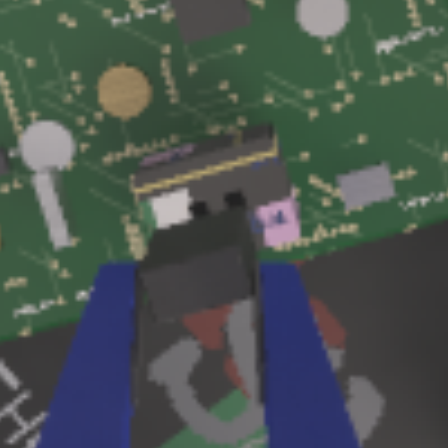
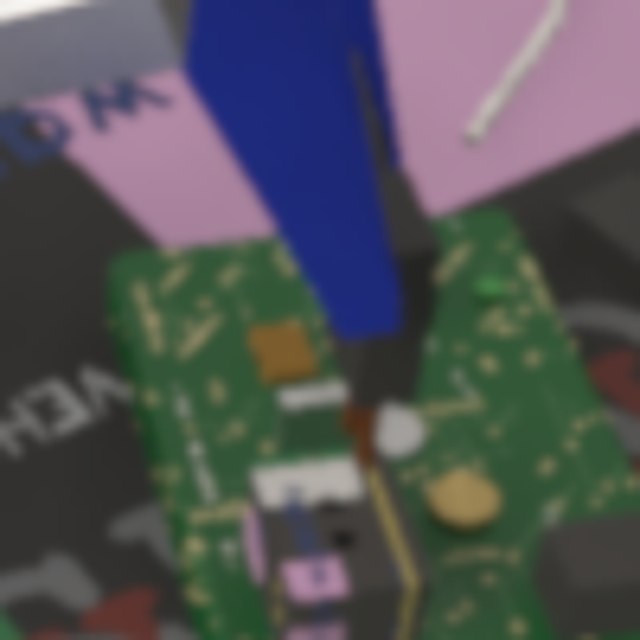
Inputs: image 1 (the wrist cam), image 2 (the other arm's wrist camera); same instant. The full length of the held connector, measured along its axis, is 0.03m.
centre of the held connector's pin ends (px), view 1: (210, 220)
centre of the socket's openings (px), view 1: (216, 206)
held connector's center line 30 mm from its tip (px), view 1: (195, 284)
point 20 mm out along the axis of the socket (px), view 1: (208, 243)
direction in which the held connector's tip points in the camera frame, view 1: [0.06, -0.16, 0.99]
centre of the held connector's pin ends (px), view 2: (357, 447)
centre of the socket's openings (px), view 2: (339, 519)
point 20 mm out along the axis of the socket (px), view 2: (360, 380)
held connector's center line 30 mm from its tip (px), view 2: (392, 211)
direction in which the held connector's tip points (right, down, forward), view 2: [0.03, 0.64, 0.76]
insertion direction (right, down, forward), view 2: [0.03, 0.65, 0.76]
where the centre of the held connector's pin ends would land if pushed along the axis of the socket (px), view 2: (346, 518)
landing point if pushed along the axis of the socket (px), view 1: (214, 201)
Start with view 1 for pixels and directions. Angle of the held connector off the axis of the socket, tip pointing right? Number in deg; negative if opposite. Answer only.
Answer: 0
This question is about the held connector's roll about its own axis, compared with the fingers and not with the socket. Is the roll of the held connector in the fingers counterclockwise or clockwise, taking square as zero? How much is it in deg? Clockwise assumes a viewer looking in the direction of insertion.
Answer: counterclockwise, 17 degrees
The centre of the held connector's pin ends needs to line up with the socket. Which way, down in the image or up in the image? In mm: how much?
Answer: down, 1 mm
